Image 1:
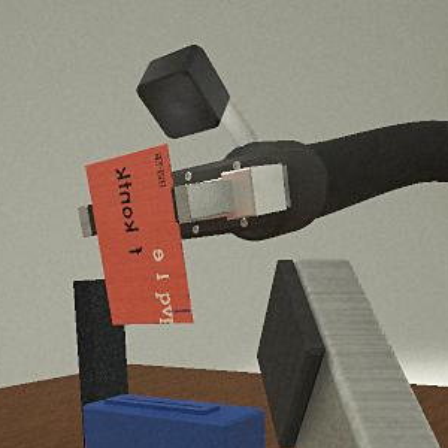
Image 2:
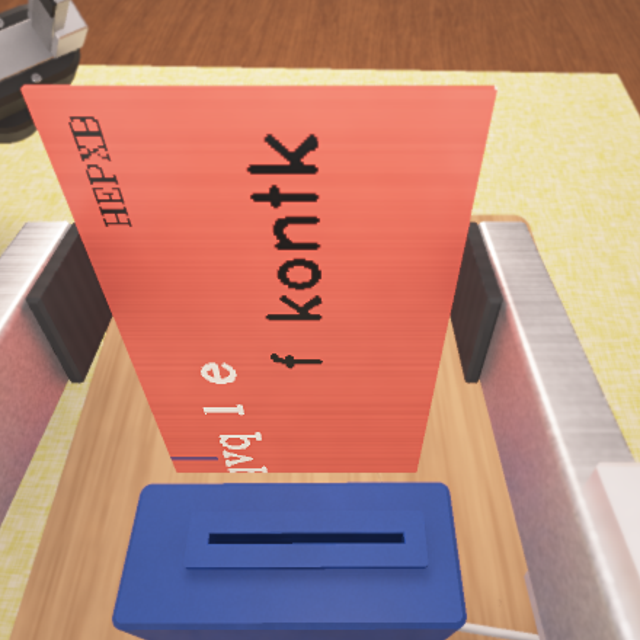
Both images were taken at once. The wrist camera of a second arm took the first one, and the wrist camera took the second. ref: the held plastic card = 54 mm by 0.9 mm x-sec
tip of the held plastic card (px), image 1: (150, 323)
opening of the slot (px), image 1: (159, 402)
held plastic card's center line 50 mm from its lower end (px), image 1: (135, 228)
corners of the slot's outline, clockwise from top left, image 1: (119, 398), (122, 397), (203, 406), (200, 407)
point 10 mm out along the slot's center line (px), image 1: (158, 383)
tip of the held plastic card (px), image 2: (296, 471)
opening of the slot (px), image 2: (306, 538)
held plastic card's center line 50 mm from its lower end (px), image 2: (281, 313)
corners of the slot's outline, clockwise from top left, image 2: (209, 533), (403, 532), (404, 542), (208, 543)
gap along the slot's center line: 42 mm
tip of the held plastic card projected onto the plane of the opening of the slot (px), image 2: (307, 525)
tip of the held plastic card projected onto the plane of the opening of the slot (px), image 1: (155, 403)
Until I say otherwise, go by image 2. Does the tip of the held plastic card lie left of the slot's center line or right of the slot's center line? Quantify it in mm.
right, 1 mm
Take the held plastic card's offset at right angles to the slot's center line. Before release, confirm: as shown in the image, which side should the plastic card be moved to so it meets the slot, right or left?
Left
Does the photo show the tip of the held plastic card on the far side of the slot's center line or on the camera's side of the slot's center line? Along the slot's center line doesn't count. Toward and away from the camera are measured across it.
far side
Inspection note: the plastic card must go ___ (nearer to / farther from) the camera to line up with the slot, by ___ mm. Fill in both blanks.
Nearer to, 3 mm
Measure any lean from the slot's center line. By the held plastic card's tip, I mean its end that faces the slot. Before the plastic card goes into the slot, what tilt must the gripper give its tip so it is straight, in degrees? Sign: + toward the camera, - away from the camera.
-8°
